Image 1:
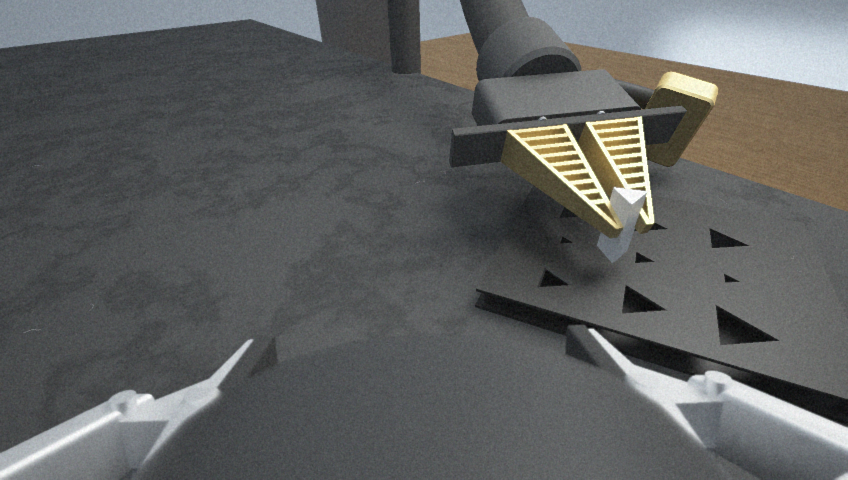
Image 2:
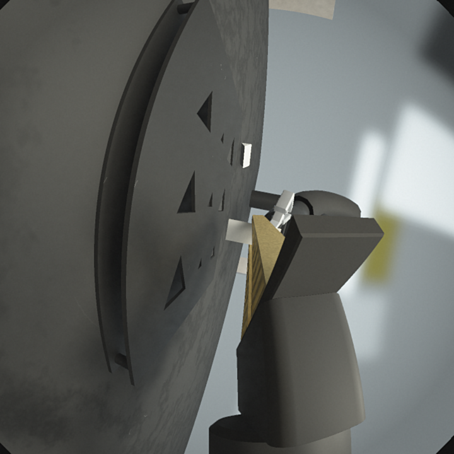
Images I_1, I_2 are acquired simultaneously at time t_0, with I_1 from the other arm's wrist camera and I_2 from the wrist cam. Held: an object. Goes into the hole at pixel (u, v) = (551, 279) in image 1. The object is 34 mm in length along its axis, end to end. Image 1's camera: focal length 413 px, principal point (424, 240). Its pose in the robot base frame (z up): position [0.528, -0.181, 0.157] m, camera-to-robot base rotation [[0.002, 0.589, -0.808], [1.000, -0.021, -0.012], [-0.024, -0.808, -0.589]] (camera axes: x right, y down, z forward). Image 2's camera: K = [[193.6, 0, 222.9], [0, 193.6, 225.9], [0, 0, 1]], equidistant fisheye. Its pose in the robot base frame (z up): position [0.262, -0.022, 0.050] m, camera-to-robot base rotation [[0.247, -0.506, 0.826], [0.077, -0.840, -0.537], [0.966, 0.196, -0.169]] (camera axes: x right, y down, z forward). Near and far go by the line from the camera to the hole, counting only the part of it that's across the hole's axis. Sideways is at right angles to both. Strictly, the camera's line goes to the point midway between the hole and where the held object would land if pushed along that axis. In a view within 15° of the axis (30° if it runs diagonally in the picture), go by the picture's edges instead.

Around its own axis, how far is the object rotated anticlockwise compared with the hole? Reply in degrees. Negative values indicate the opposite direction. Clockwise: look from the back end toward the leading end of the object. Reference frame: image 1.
37
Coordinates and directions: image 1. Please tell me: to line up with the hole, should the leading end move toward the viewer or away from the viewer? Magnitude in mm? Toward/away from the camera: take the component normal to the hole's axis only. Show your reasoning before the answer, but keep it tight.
Image 1: leading end at (612, 253), hole at (551, 279)
Image 2: leading end at (228, 228), hole at (213, 252)
Let g be the gap along the axis, d the offset away from image 1's camera, and s the offset to the right in image 1
s ≈ 23.7 mm
In image 1 it looks 18.7 mm out along the axis: 0.77 g + 0.64 d - 0.05 s = 18.7
In image 2 it looks 5.7 mm out along the axis: 0.98 g - 0.18 d - 0.05 s = 5.7
Solving: g = 10.4 mm, d = 18.5 mm
So: toward, 18.5 mm
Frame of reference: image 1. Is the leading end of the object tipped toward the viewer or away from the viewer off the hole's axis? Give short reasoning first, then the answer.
Leading end at (612, 253)
30 mm back along its center line: (628, 201)
If it were straight, that would be at (628, 200)
The difference has a component of 1.6 px toward the viewer
At about 1.07 px/mm, that's 1.6 / 1.07 = 1.5 mm
Its back end leans asin(1.5 / 30) = 3° that way, so its leading end points away from the viewer
So: away
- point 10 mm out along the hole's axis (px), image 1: (555, 263)
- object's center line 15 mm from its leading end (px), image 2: (250, 232)
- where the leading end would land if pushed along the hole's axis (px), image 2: (213, 224)
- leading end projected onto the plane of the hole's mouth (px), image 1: (607, 269)
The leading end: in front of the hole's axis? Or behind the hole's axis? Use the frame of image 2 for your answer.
in front
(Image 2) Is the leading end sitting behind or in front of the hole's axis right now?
in front
